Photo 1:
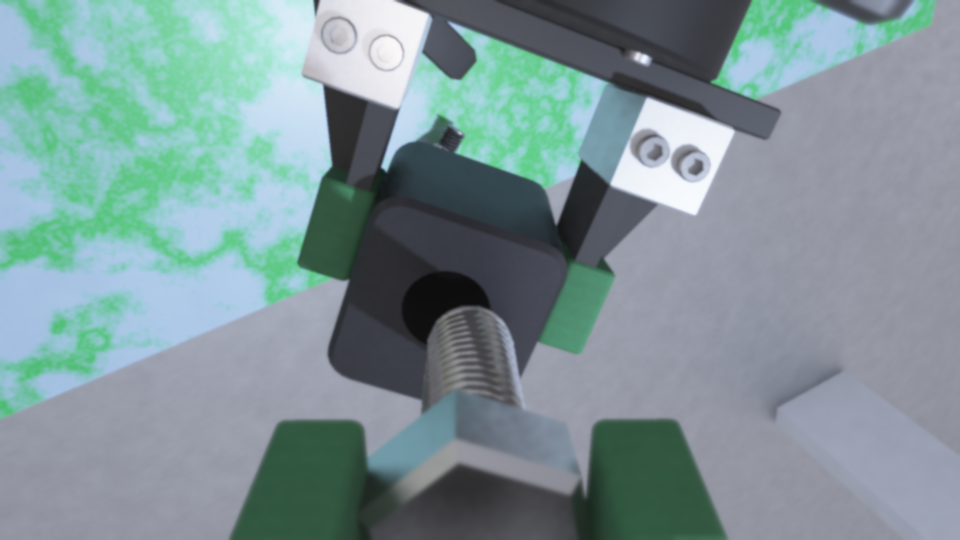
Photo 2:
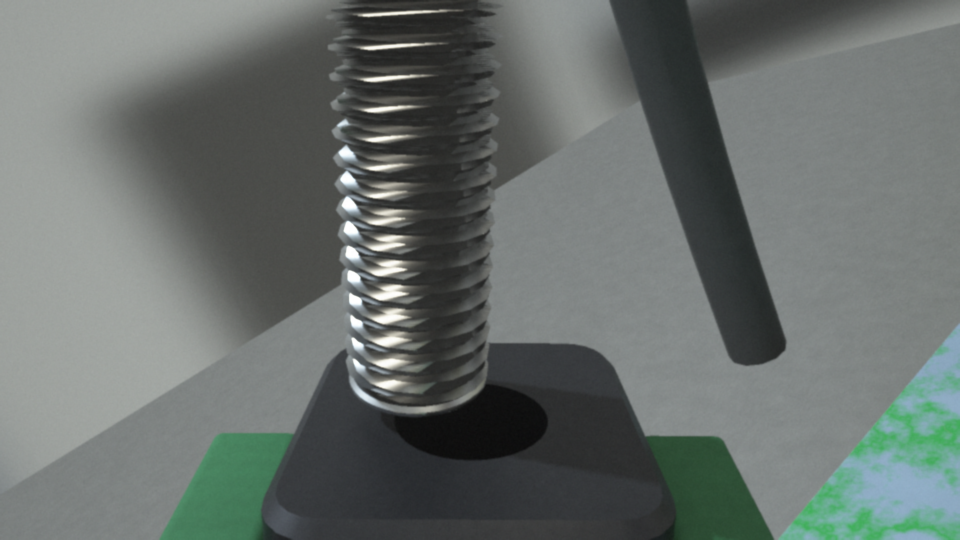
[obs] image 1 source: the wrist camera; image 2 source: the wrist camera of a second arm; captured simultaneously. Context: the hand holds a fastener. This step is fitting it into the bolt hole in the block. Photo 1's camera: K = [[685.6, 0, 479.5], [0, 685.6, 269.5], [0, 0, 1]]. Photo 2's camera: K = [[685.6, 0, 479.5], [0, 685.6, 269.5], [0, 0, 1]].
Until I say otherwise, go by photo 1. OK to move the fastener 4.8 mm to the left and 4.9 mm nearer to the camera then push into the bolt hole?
No. Tilt the fastener's back end 7 degrees further from the camera, pivoting on its tip. Then make that move, and push it straight in.
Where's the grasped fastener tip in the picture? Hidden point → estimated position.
(470, 343)
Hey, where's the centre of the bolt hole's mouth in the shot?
(446, 311)
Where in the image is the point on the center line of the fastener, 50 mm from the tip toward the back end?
(478, 518)
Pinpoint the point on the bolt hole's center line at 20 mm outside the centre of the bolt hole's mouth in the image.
(441, 371)
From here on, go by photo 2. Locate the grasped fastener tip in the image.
(418, 378)
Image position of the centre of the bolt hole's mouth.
(471, 417)
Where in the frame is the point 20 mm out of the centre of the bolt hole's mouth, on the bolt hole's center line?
(473, 241)
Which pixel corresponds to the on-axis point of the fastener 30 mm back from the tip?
(416, 112)
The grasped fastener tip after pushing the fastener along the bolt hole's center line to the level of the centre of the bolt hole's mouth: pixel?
(418, 402)
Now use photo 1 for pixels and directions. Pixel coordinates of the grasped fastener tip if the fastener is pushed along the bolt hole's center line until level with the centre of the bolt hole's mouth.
(470, 334)
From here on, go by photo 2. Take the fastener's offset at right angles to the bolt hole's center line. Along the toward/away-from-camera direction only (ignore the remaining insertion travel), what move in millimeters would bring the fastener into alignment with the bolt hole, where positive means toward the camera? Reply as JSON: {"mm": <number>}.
{"mm": 3.5}
